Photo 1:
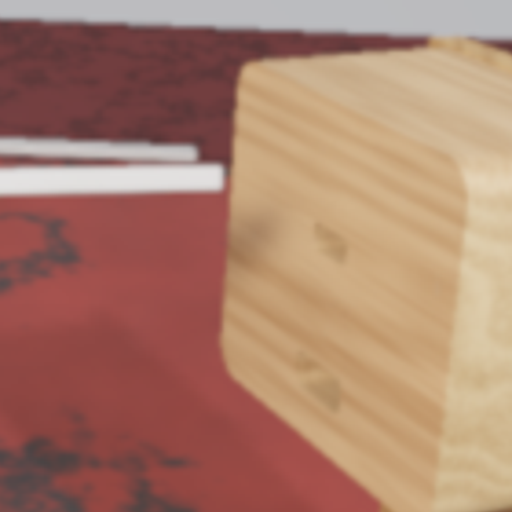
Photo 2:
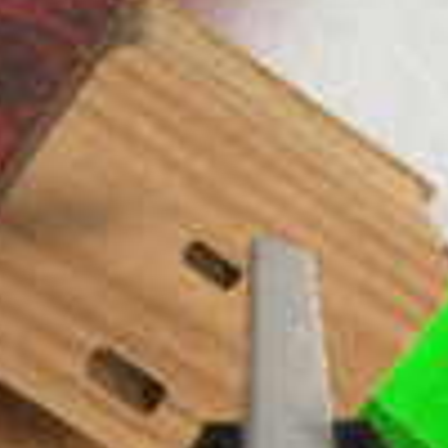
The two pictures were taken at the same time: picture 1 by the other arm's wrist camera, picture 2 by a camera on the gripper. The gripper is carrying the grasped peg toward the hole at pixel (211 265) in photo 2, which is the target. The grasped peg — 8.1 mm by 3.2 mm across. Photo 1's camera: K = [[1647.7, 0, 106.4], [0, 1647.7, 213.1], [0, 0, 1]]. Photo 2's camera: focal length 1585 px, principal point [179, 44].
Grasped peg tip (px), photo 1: [210, 177]
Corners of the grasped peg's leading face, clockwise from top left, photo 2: [254, 233], [313, 253], [304, 276], [246, 256]
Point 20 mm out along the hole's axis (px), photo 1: [209, 259]
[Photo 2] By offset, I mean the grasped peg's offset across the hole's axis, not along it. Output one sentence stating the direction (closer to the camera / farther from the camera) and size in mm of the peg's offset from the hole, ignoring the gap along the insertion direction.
The peg is 8.7 mm closer to the camera.
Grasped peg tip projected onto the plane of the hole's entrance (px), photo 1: [342, 164]
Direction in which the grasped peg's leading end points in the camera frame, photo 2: [0.05, -0.12, 0.99]
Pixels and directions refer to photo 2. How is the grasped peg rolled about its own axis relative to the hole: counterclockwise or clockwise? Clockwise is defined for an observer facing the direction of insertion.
Counterclockwise
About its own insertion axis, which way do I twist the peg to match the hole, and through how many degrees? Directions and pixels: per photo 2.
Clockwise, through 17 degrees.
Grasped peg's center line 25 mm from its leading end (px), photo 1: [37, 181]
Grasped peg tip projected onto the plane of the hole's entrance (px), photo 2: [271, 203]
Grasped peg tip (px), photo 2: [279, 255]
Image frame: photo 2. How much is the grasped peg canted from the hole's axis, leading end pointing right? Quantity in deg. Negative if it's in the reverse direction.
2
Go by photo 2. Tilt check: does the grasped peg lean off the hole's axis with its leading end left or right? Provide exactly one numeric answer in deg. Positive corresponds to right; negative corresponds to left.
2
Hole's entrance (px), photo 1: [329, 244]
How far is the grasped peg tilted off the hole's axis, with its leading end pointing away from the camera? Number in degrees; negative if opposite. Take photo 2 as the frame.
6
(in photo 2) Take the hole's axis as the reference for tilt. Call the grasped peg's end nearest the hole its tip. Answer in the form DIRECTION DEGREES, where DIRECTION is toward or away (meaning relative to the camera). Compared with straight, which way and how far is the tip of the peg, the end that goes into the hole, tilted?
away 6
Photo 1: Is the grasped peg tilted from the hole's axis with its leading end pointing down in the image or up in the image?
Down
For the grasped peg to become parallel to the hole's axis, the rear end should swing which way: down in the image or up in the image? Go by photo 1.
Down
